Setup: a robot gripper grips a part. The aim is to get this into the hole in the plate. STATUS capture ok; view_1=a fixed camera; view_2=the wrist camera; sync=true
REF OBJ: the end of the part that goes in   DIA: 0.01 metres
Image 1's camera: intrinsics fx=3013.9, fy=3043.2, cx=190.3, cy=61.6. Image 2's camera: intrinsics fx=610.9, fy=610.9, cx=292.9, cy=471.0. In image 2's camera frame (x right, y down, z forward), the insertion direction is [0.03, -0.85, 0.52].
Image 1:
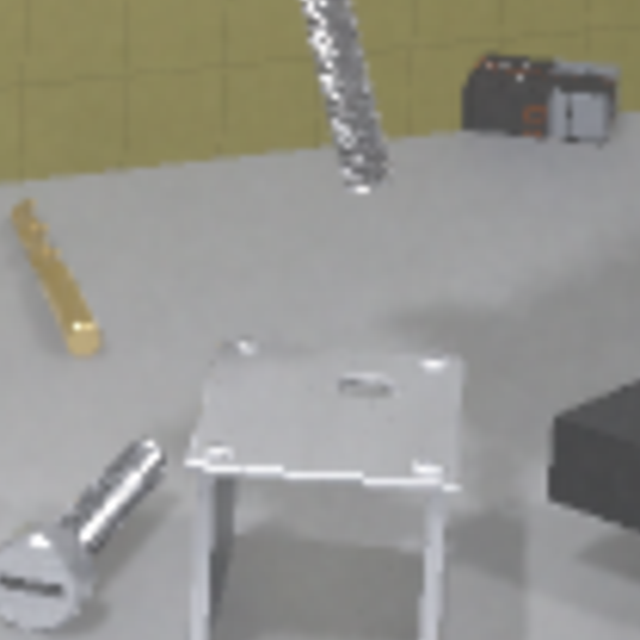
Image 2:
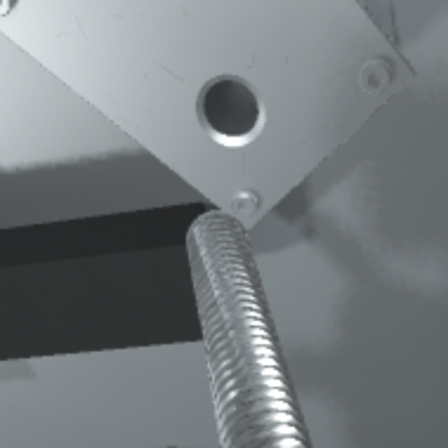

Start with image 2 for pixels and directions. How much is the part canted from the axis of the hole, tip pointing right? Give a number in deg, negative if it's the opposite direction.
-10

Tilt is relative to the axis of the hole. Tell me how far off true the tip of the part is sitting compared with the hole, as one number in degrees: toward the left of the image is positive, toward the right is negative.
10°

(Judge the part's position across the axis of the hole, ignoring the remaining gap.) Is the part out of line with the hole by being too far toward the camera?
Yes

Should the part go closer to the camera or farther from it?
Farther

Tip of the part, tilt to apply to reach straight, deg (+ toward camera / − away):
13°

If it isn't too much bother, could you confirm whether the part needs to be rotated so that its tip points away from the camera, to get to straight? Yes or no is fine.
No
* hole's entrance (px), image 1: (364,385)
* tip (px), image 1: (369,185)
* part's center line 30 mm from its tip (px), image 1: (332,29)
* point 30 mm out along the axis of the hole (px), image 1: (373,233)
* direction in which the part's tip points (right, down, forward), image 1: [0.23, 0.96, 0.17]
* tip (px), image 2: (217,239)
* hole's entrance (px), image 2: (230,111)
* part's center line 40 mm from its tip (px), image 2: (255,403)
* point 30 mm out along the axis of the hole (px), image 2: (215,208)
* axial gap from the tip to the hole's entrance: 39.2 mm
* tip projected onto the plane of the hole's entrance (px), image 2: (236,107)
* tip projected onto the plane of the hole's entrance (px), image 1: (357,384)

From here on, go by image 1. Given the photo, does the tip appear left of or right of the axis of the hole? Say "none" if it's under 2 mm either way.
none

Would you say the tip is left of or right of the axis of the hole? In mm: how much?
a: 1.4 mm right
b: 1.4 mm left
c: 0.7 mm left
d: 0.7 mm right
b
